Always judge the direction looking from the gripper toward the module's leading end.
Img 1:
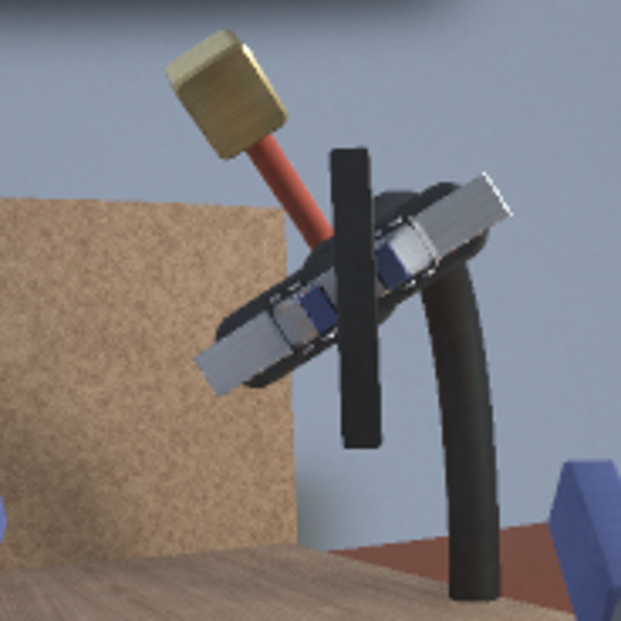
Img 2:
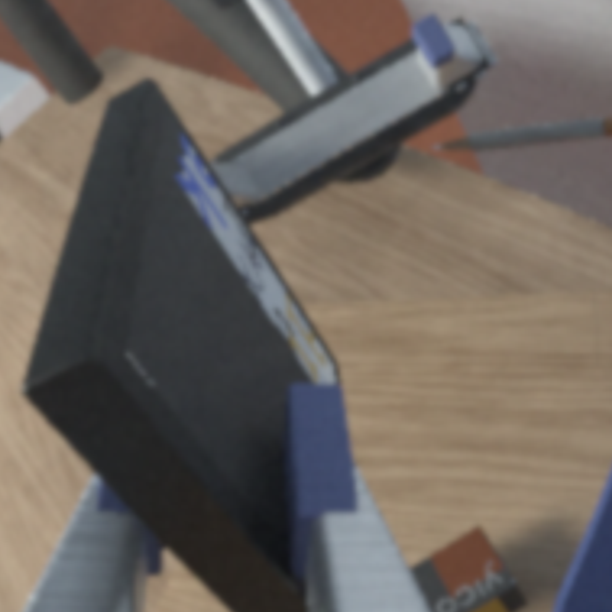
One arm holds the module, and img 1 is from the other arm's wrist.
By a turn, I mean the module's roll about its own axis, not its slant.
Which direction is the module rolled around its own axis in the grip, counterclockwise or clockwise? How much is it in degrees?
30.0° counterclockwise
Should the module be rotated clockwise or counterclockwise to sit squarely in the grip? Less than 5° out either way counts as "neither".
Clockwise
